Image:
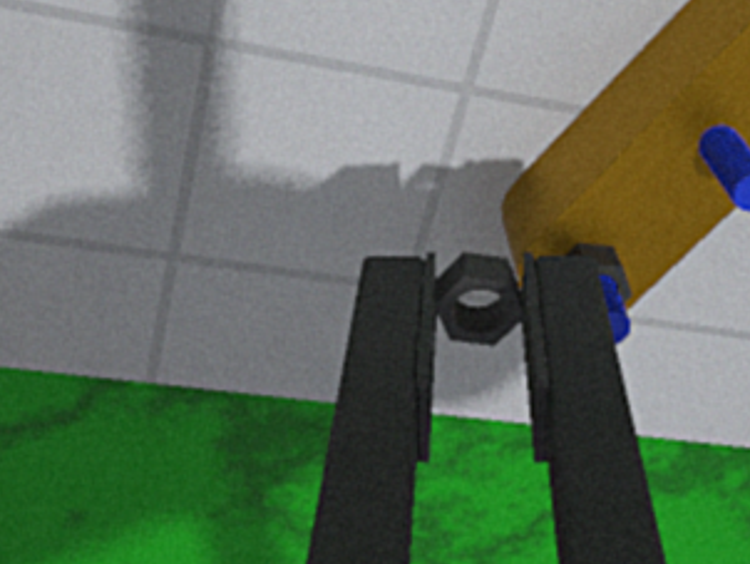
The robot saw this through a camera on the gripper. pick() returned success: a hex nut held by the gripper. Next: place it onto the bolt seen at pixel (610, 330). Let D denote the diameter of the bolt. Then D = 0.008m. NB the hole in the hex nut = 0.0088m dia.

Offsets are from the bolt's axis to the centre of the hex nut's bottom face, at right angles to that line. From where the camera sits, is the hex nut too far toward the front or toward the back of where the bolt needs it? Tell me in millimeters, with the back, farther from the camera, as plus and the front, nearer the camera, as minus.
-23 mm
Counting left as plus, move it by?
-20 mm
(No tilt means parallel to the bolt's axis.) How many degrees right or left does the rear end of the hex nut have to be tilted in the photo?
5° right.
